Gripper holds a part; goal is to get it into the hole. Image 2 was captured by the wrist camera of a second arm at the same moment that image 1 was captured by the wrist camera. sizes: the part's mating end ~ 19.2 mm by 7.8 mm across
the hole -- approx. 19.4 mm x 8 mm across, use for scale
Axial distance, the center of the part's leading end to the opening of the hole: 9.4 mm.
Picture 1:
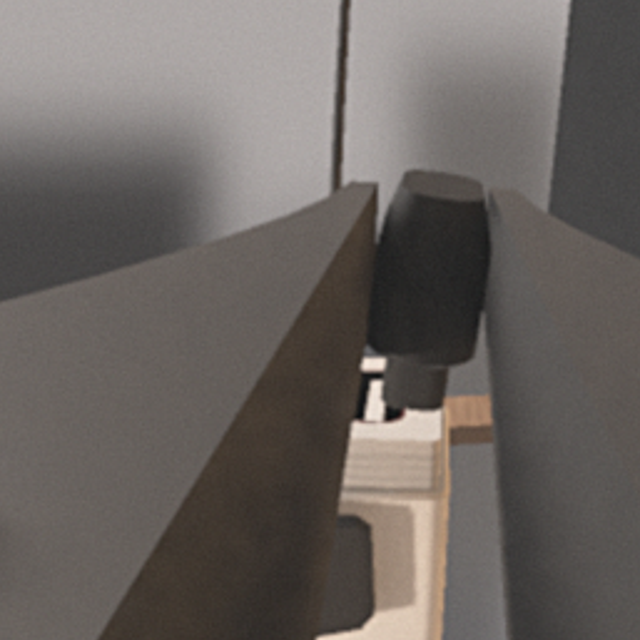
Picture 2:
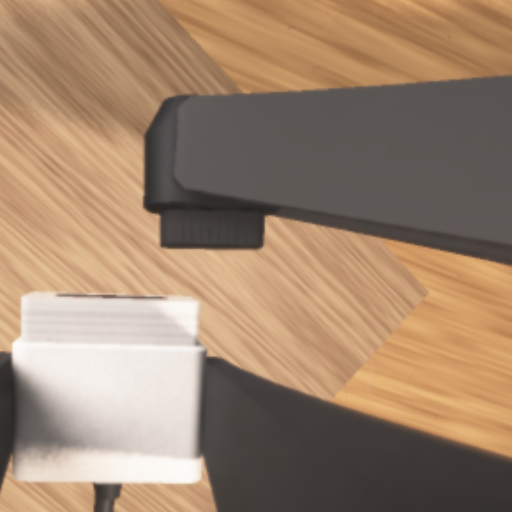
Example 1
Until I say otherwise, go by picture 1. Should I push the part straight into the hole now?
Not yet. Swing the part's tail end 5.7° left, pivoting on its leading end. Shift the part 4.9 mm left and 18.5 mm away from the camera. Then push it straight in.
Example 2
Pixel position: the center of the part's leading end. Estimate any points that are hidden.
(413, 382)
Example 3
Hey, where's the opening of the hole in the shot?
(376, 394)
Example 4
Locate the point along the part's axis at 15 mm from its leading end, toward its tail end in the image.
(430, 270)
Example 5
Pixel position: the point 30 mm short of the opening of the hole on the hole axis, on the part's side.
(384, 194)
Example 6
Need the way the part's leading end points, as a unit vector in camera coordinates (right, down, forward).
[-0.16, 0.97, 0.20]
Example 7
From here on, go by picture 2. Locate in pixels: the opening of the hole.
(111, 296)
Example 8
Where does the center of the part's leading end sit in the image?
(211, 247)
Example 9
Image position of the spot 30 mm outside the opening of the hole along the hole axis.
(115, 121)
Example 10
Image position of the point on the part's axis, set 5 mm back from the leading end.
(211, 220)
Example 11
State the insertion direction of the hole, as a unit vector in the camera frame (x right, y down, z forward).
[-0.03, 0.98, 0.18]
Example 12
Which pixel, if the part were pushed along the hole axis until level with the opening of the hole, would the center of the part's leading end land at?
(209, 298)
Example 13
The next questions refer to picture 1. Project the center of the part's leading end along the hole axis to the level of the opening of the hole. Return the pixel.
(410, 450)
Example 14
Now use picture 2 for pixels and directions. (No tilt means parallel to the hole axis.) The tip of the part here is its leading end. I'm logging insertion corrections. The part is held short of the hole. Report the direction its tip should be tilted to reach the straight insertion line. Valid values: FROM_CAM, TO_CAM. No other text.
FROM_CAM
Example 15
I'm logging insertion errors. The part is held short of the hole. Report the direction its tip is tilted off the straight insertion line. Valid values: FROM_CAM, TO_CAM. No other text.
TO_CAM
